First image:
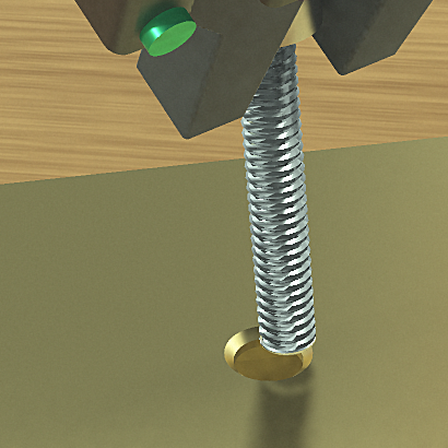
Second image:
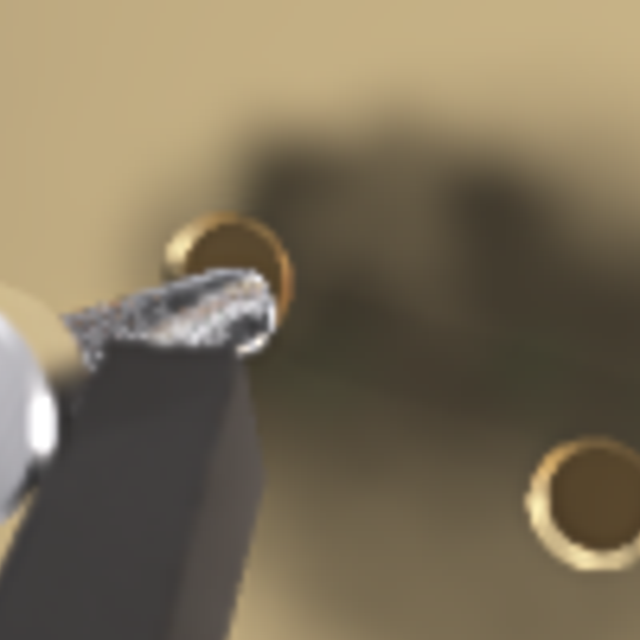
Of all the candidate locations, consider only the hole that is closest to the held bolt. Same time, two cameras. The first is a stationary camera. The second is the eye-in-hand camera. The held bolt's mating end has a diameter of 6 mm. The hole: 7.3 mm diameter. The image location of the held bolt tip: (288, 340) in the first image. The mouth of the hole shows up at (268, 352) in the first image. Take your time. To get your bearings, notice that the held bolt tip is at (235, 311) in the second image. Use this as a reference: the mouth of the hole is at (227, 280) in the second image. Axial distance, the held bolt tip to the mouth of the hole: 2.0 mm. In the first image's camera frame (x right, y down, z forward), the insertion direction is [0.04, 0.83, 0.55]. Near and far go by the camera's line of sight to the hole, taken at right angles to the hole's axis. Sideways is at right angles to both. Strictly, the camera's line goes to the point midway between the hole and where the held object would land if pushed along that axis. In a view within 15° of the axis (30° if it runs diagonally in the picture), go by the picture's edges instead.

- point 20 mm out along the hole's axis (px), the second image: (114, 347)
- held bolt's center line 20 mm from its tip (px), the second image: (120, 352)

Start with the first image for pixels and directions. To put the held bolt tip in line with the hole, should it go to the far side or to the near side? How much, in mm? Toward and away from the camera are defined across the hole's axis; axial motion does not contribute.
0.4 mm to the far side
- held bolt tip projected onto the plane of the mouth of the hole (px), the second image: (245, 304)

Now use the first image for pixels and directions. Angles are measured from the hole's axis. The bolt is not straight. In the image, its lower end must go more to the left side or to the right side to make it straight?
left

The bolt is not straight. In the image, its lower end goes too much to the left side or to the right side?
right
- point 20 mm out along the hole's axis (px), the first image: (267, 195)

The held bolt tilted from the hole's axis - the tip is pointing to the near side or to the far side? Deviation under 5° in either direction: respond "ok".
ok

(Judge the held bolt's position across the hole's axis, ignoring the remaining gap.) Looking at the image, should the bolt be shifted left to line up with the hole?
Yes

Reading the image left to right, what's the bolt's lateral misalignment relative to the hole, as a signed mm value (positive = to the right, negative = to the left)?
+2.0 mm
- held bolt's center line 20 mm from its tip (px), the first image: (275, 175)
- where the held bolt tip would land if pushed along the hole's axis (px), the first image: (288, 355)

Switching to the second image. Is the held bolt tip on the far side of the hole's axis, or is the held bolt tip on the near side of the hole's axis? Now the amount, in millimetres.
0.2 mm to the near side
